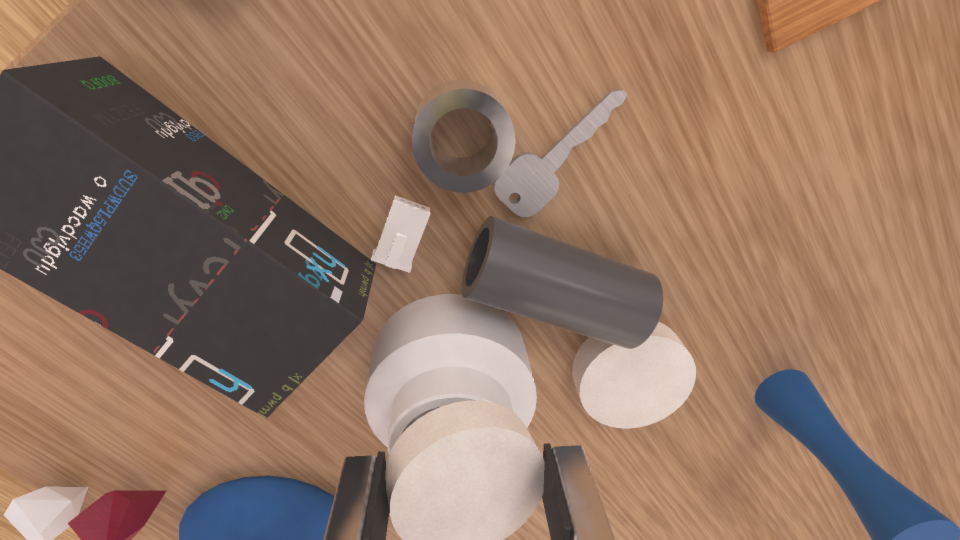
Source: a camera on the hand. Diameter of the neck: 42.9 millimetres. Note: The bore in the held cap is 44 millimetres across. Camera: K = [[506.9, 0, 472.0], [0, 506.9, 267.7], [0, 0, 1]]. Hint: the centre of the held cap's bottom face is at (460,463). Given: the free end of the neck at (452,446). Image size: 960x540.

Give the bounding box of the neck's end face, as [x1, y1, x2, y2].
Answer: [389, 397, 515, 489]

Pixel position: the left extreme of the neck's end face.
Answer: (389,450)

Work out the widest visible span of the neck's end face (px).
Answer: 126 px

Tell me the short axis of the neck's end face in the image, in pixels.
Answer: 91 px

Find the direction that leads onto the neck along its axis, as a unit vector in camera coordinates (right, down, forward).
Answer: [-0.06, -0.45, 0.89]

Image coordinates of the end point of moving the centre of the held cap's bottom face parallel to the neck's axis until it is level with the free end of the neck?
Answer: (459,443)

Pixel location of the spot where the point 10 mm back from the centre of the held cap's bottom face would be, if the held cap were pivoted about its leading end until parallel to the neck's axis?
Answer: (461,490)

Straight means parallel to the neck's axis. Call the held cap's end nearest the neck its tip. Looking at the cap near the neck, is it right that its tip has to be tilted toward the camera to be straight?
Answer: Yes

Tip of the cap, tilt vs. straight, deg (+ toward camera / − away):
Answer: -5°

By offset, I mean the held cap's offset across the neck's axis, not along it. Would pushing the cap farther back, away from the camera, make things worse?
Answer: No

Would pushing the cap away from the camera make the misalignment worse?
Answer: No

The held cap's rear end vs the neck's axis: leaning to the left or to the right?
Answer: right

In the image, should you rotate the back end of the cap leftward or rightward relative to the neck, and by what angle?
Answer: Leftward, 12°
